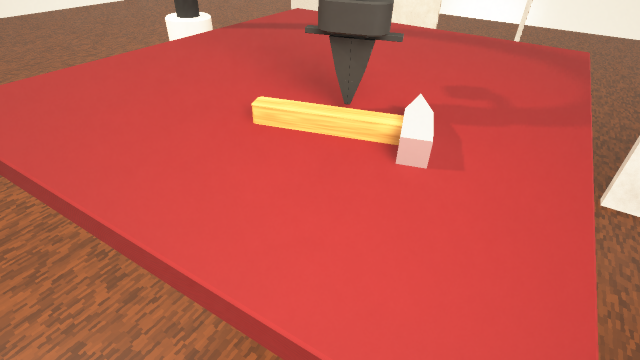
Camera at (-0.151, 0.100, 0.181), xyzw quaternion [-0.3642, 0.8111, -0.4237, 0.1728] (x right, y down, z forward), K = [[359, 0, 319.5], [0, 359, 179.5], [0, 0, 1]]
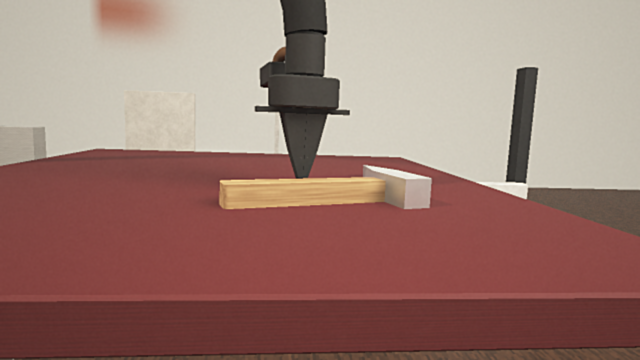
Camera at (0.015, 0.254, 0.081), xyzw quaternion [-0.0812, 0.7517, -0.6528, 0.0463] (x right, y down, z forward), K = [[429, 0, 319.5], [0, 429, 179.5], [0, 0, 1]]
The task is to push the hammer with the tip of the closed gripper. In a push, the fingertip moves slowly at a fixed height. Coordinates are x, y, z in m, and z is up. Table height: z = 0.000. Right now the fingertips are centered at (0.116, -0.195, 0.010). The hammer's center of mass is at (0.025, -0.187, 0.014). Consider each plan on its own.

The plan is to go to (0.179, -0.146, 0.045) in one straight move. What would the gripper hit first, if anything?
Nothing

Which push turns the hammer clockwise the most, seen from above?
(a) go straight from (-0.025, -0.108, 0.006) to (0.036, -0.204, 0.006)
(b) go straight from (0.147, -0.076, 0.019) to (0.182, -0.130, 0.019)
(b)

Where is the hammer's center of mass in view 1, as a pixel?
(407, 129)
